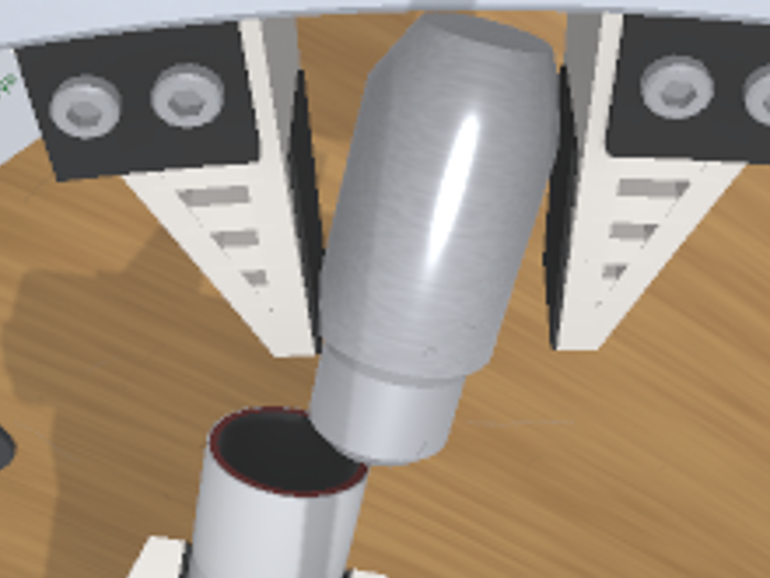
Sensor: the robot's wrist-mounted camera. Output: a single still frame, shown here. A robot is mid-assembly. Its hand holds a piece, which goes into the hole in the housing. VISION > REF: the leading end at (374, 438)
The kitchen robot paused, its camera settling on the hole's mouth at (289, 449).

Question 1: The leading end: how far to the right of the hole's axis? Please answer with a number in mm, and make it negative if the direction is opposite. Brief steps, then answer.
Leading end at (374, 438), hole at (289, 449)
Gap along the axis ≈ 3.8 mm
Pushed straight in, it lands at (367, 466)
Its miss has a component of 79.5 px right
Scale that way ≈ 8.75 px/mm
Offset = 79.5 / 8.75 = 9.1 mm
Answer: 9.1
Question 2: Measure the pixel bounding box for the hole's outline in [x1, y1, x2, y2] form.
[217, 411, 359, 491]
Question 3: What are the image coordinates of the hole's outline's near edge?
(278, 489)
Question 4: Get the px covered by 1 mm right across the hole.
8.7
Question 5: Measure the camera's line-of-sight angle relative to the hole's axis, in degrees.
57
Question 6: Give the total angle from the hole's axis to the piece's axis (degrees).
0
